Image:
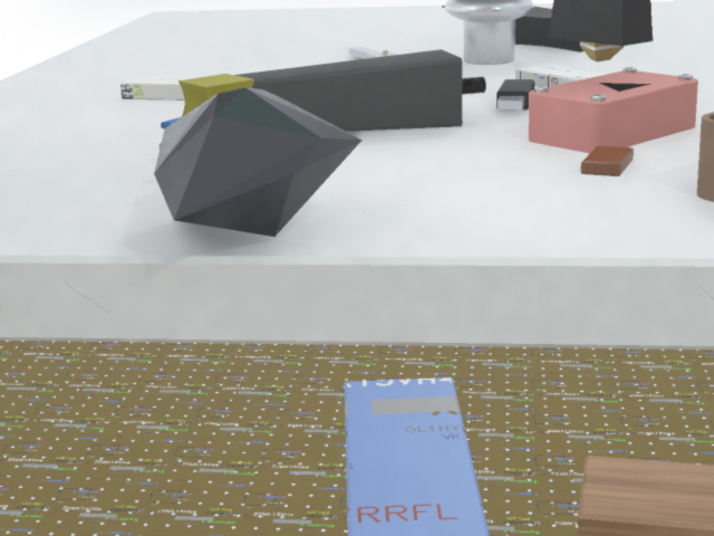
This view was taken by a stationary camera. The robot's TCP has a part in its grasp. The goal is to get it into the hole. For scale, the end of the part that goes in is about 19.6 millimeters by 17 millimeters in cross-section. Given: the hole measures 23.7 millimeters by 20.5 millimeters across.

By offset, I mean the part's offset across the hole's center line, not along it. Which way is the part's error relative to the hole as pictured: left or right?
Left
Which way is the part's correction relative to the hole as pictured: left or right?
Right
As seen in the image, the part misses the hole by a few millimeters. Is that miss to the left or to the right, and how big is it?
To the left, 10.6 mm
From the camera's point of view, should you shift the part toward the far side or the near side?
The near side
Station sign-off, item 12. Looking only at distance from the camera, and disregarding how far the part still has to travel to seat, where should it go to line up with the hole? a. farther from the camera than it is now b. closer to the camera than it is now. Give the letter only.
b
